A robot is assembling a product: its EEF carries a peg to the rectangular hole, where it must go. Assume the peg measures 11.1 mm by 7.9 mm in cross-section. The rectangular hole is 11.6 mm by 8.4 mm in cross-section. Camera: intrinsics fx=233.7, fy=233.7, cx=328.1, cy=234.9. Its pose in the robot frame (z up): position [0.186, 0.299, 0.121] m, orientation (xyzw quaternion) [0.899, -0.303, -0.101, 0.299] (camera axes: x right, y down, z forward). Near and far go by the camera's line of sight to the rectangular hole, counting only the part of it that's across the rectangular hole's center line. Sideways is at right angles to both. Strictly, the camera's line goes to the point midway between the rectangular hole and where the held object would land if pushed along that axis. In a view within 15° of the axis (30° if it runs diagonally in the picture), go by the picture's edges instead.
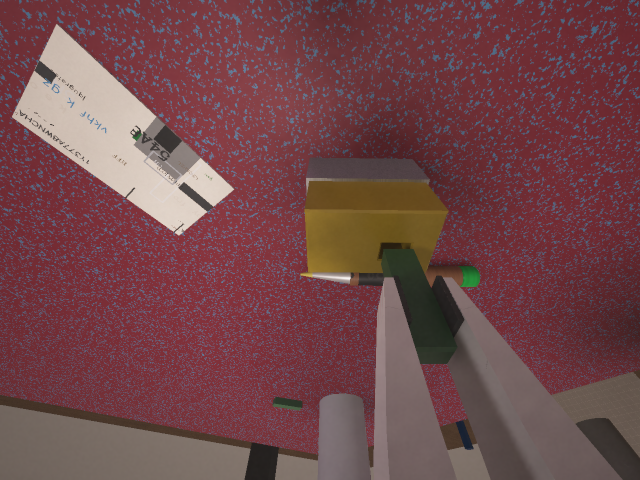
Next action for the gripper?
It's lined up and straight, so guide it straight in.
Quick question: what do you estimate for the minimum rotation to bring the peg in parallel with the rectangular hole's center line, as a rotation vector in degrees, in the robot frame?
[0, 0, 0]
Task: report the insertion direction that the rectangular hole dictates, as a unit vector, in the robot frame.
[0.00, 0.00, -1.00]
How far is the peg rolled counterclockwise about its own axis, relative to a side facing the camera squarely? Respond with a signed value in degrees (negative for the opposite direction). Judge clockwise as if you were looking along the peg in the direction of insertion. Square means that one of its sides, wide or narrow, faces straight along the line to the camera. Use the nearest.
-23
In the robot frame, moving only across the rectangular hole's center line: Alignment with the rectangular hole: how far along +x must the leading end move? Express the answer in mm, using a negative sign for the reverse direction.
0
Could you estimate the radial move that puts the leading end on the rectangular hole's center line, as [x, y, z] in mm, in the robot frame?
[-0.1, -0.1, 0.0]
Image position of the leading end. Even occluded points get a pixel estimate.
[396, 255]
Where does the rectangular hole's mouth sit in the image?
[394, 252]
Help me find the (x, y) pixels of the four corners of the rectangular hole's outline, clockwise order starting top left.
[381, 243], [411, 244], [407, 260], [378, 259]
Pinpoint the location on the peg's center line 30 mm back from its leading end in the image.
[420, 326]
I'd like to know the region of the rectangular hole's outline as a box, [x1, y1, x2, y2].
[378, 243, 411, 260]
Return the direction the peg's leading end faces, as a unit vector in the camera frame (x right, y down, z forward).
[0.00, -0.60, 0.80]
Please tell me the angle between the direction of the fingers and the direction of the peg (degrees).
0 degrees
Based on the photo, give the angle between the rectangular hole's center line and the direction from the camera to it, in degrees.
43 degrees
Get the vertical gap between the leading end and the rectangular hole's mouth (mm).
2 mm
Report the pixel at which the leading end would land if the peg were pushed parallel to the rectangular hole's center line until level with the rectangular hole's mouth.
[395, 251]
